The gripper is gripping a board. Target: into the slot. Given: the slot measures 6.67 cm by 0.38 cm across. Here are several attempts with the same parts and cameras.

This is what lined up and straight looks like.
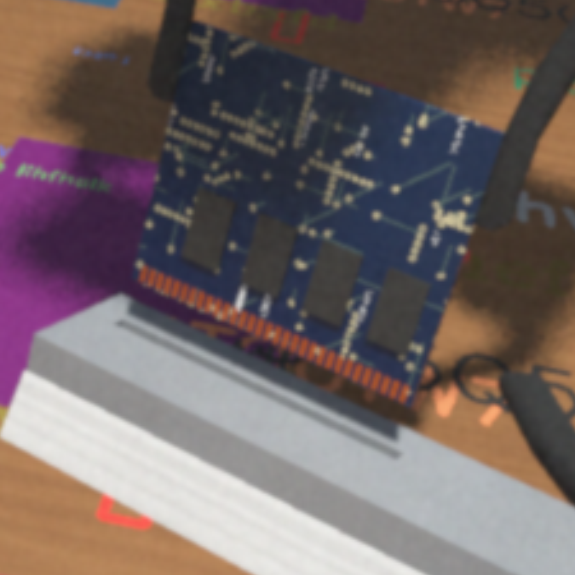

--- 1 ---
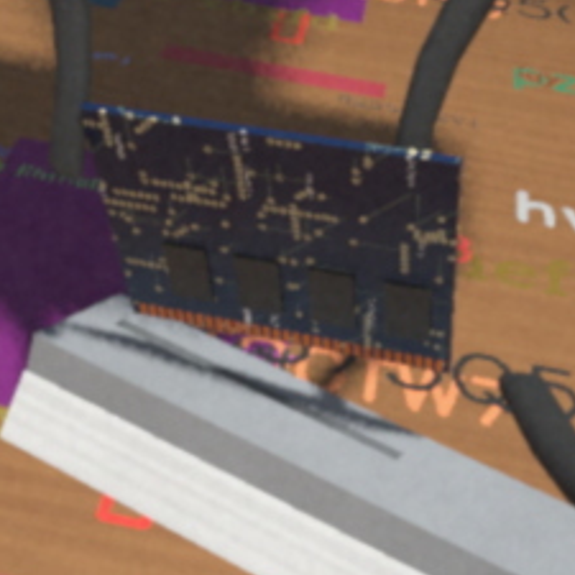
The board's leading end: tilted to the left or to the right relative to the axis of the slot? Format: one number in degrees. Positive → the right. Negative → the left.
+14
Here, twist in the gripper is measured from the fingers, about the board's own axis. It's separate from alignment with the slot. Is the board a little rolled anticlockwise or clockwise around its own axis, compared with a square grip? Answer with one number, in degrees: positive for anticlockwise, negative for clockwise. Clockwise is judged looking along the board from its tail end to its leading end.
-7
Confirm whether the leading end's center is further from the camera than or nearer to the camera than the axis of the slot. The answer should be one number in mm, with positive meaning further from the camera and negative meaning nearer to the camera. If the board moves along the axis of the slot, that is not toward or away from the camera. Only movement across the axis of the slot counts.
-4.5
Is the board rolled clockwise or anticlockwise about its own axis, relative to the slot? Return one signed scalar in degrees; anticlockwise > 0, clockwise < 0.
+12
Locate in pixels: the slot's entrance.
(252, 385)

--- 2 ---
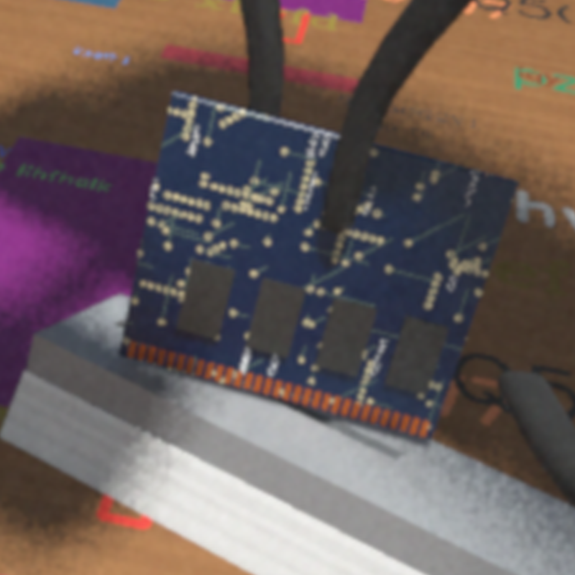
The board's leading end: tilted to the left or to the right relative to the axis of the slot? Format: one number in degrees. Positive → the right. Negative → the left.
+1
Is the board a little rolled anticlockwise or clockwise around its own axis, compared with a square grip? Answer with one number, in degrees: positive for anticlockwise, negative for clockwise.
+26
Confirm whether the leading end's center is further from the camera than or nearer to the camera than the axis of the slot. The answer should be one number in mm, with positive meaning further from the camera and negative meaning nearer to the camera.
-4.9
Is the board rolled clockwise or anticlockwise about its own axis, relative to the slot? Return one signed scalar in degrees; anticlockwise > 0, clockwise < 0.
+20
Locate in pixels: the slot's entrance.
(252, 385)

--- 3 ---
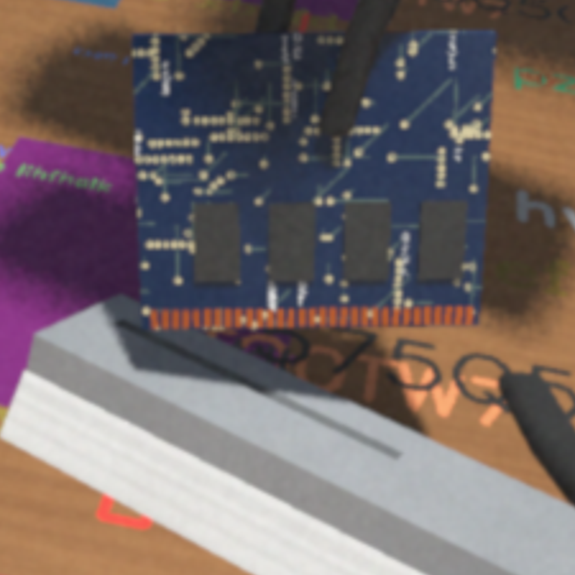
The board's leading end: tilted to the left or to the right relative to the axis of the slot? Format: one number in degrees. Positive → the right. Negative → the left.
+15
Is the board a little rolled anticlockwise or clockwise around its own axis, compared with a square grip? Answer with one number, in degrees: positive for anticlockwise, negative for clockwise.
+29
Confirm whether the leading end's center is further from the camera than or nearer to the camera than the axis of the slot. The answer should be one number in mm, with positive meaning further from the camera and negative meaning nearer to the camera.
-8.3
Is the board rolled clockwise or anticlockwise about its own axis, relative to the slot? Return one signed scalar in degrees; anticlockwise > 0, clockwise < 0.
+29
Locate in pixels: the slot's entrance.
(252, 385)

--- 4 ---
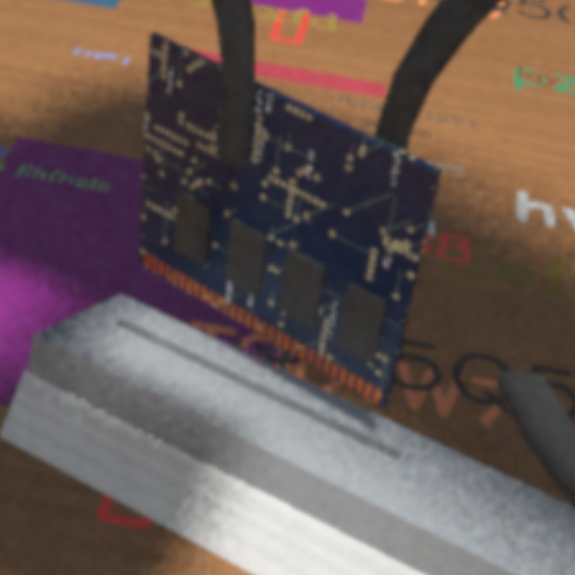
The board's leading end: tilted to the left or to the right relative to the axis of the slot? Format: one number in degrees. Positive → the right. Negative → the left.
+6
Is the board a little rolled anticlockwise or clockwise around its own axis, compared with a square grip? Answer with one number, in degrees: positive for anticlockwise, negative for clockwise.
-13
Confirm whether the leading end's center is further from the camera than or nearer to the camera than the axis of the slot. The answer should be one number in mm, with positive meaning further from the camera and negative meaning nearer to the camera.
+7.8
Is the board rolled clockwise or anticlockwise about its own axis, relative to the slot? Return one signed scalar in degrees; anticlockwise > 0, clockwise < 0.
-8
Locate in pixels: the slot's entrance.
(252, 385)

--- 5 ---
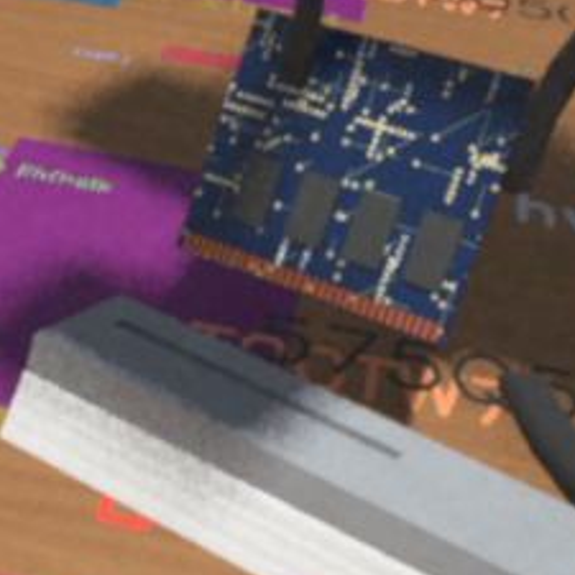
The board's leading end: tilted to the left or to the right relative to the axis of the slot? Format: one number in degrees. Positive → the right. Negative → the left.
-3
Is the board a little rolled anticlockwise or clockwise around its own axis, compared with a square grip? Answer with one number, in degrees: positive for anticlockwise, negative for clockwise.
-3
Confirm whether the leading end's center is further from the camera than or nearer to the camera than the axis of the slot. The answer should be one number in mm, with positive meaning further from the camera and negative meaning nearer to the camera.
+15.6
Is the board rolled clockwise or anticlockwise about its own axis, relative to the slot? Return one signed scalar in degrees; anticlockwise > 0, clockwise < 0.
-4
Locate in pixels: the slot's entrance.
(252, 385)

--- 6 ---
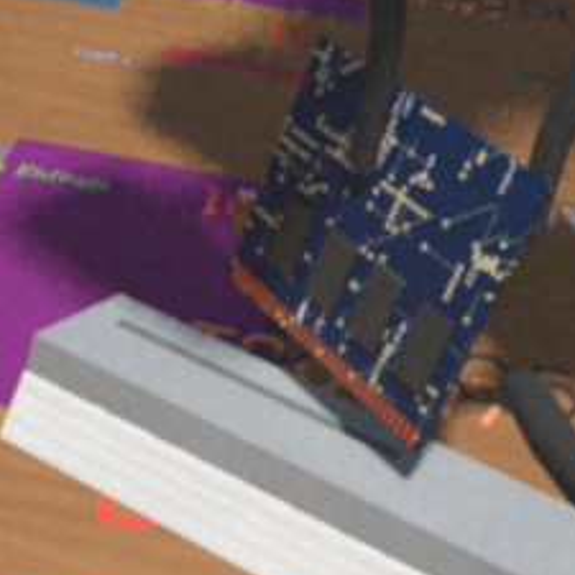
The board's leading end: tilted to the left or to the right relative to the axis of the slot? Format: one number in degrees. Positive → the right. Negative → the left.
-6
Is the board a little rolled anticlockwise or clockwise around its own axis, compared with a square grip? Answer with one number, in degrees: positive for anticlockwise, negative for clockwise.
-10
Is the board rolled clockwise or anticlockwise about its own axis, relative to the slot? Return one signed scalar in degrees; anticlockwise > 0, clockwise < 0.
-27
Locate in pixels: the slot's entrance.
(252, 385)

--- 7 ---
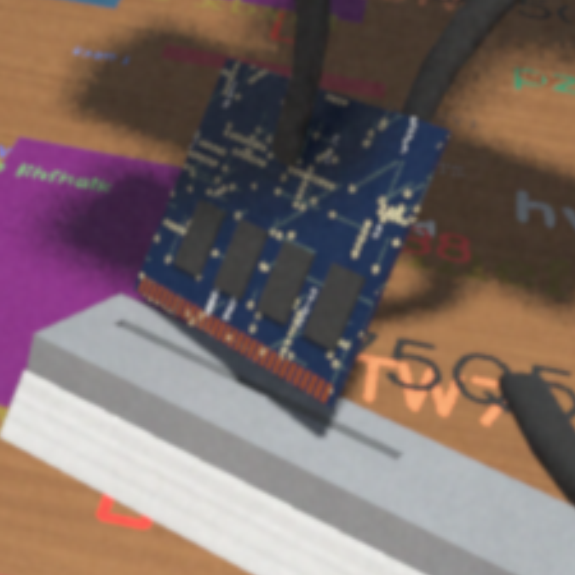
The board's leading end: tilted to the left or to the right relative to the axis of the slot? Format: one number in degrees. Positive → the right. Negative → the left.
-7
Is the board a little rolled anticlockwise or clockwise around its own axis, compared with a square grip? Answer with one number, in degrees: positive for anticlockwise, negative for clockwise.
-24
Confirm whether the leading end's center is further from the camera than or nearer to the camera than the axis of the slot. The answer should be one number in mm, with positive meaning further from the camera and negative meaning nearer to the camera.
+4.1
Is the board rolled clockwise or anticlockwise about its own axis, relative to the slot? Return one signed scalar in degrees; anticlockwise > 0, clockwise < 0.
-24
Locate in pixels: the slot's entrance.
(252, 385)
